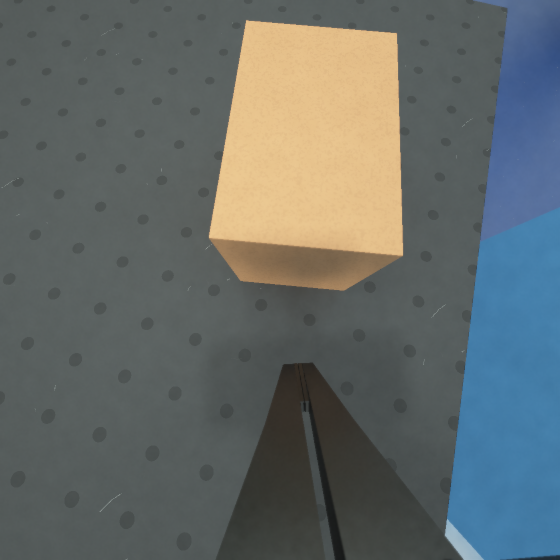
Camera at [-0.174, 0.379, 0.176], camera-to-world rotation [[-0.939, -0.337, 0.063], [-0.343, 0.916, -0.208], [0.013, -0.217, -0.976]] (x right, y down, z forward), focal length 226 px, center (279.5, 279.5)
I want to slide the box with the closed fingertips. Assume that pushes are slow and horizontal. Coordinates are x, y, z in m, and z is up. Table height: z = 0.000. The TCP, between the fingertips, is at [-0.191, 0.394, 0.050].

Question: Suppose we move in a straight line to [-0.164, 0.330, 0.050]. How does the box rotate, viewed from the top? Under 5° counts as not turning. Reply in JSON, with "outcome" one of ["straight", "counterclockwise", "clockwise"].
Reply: {"outcome": "straight"}

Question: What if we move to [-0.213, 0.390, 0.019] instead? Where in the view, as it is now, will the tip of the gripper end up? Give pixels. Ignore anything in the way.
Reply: [327, 366]

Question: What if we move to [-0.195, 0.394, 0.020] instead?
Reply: [299, 362]

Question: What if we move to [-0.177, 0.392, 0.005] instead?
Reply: [275, 348]
